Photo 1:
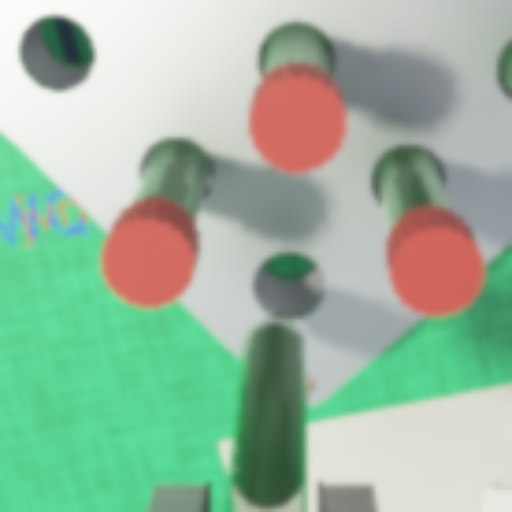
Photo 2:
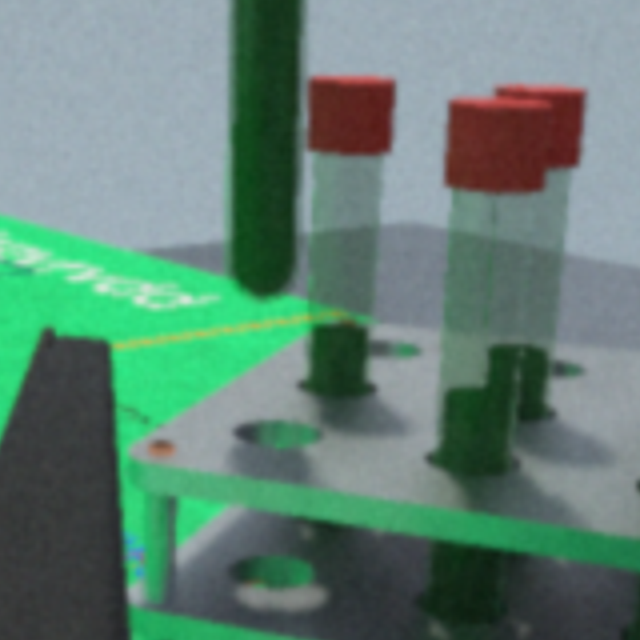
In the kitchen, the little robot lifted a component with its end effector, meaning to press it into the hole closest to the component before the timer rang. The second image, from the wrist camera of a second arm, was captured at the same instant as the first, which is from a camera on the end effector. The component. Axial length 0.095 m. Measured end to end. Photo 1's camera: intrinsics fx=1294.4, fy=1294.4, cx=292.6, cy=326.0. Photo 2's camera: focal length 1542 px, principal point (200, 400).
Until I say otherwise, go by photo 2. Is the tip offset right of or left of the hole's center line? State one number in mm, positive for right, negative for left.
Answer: -3.2

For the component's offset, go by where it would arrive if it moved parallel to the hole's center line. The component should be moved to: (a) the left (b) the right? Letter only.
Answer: b

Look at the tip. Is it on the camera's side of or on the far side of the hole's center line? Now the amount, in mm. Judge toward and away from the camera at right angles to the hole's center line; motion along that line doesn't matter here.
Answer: far side, 1.2 mm

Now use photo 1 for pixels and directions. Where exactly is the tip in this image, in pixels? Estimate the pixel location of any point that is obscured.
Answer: (274, 336)

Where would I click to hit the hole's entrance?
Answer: (289, 286)

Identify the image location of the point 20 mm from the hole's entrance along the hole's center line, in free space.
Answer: (288, 323)

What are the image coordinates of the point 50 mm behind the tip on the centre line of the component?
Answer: (268, 471)

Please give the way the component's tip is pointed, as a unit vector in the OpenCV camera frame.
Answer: [0.00, -0.38, 0.92]

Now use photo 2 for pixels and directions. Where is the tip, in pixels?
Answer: (262, 301)

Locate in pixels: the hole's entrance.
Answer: (277, 433)

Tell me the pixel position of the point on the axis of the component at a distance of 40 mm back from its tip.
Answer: (267, 33)

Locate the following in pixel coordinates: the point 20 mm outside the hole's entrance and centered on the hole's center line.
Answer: (282, 308)

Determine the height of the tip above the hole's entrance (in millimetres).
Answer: 20.7 mm

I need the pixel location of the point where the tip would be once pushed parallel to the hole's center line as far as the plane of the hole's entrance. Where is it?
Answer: (257, 430)

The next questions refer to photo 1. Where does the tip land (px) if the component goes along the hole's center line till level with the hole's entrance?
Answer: (276, 297)
